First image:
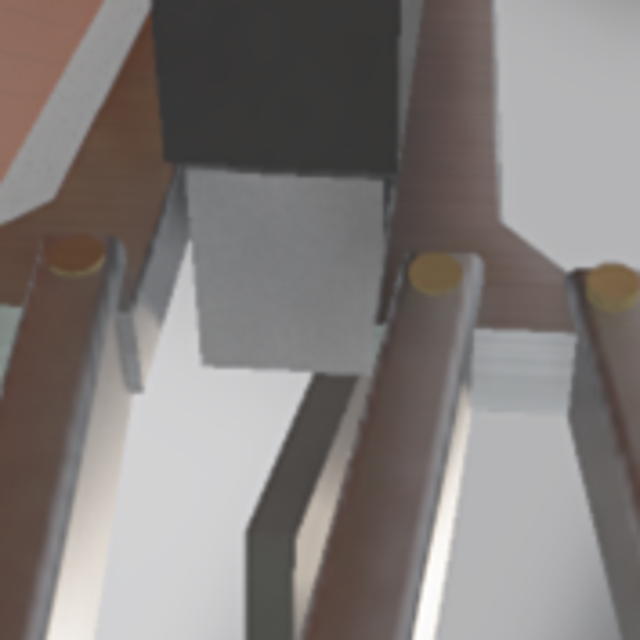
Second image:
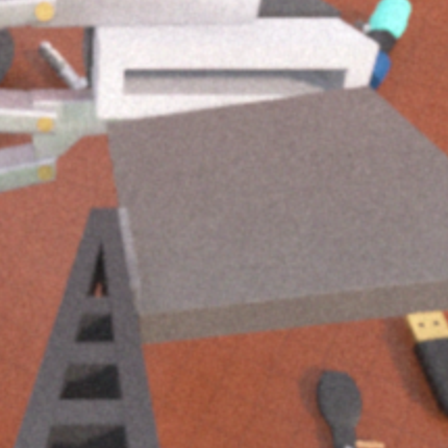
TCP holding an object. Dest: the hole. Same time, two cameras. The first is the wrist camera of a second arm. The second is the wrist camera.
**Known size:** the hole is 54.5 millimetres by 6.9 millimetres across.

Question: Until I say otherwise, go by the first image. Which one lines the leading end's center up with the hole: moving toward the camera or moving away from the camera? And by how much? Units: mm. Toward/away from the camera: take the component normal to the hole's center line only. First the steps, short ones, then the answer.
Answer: The first image: leading end at [336, 372], hole at [330, 184]
The second image: leading end at [233, 116], hole at [233, 82]
Let g be the gap along the axis, d the offset away from the first image's camera, and s the offset to the right in the first image
s ≈ 0.4 mm
In the first image it looks 23.9 mm out along the axis: 0.82 g - 0.58 d = 23.9
In the second image it looks 5.8 mm out along the axis: 0.42 g + 0.68 d - 0.6 s = 5.8
Solving: g = 24.7 mm, d = -6.3 mm
So: away, 6.3 mm
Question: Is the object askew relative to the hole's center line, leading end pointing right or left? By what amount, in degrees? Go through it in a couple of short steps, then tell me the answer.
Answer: Leading end at [336, 372]
20 mm back along its center line: [331, 483]
If it were straight, that would be at [338, 483]
The difference has a component of 6.2 px left
At about 7.49 px/mm, that's 6.2 / 7.49 = 0.8 mm
Its tail end leans asin(0.8 / 20) = 2° that way, so its leading end points right
So: right, 2 degrees
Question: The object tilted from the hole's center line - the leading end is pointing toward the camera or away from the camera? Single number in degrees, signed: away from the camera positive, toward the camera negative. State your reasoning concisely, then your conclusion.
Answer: Leading end at [336, 372]
20 mm back along its center line: [331, 483]
If it were straight, that would be at [338, 483]
The difference has a component of 0.6 px away from the camera
At about 5.64 px/mm, that's 0.6 / 5.64 = 0.1 mm
Its tail end leans asin(0.1 / 20) = 0° that way
So: 0
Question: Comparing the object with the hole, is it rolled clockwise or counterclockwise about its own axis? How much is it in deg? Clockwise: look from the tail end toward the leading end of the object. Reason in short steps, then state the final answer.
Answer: Across its leading end, its midline runs from [313, 368] to [359, 376]
Matched to the hole, that would run from [313, 370] to [359, 374]
So it's rolled about 9° counterclockwise
So: counterclockwise, 9 degrees
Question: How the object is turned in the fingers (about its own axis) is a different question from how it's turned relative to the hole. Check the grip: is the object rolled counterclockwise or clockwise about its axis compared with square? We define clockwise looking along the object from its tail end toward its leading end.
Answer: counterclockwise
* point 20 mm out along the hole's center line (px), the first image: [332, 310]
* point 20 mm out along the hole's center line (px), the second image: [257, 113]
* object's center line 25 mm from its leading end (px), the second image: [268, 177]
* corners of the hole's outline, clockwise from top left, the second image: [123, 68], [348, 68], [341, 95], [121, 95]
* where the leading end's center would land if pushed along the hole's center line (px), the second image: [208, 77]
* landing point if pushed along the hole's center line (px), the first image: [334, 216]
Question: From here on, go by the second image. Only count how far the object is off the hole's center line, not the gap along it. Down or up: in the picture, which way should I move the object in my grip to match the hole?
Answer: down
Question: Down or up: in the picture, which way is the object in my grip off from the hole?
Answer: up
